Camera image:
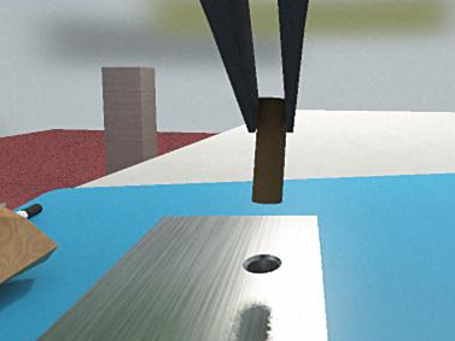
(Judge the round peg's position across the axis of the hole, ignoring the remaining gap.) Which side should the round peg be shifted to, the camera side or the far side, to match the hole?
The camera side, 2.6 mm.
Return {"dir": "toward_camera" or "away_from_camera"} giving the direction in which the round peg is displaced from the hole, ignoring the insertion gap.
{"dir": "away_from_camera"}
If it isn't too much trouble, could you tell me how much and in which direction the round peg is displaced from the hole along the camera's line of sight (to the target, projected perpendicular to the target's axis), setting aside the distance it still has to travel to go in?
2.6 mm away from the camera
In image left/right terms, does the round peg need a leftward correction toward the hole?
Yes
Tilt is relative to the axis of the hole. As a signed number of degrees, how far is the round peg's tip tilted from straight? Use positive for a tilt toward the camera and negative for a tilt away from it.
+8°
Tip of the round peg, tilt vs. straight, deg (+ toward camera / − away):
8°
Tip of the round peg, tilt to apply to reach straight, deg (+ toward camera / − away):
-8°
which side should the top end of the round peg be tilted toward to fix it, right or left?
left
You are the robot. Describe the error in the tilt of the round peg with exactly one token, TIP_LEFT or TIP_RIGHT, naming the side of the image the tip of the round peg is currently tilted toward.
TIP_LEFT
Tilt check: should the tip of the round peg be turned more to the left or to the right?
right
